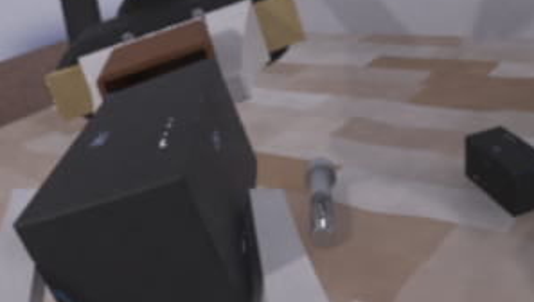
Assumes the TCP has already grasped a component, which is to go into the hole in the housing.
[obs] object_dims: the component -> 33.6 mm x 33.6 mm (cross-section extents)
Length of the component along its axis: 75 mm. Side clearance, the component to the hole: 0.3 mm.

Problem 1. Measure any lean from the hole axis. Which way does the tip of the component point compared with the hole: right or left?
Right
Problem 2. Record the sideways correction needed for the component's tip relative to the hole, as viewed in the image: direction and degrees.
Left, 7°
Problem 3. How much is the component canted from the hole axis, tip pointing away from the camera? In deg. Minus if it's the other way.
-3
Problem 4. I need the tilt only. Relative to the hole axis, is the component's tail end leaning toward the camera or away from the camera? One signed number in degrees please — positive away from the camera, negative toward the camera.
3
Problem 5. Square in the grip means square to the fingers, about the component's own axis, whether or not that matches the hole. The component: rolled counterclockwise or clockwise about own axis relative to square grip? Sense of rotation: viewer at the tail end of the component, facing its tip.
counterclockwise
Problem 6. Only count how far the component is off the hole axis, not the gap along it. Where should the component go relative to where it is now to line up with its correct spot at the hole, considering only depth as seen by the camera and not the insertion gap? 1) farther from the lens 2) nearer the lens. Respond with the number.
1
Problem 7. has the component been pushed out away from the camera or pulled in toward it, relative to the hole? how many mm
pulled in toward the camera, 2.4 mm
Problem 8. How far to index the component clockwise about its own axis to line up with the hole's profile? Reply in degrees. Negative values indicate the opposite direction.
3
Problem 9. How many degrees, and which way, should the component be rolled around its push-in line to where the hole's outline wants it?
3° clockwise.
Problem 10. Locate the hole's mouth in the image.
(171, 114)
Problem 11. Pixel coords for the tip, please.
(182, 127)
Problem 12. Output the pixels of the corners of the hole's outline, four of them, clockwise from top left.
(102, 82), (204, 47), (237, 144), (139, 175)
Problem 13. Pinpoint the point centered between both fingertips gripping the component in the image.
(147, 203)
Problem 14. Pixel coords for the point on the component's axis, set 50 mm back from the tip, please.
(154, 212)
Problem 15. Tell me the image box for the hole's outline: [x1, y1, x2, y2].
[102, 47, 237, 175]
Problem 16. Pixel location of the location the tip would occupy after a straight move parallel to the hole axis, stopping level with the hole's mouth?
(182, 107)
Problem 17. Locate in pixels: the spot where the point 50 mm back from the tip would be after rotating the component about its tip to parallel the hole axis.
(182, 204)
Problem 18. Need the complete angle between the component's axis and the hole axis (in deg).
8 deg
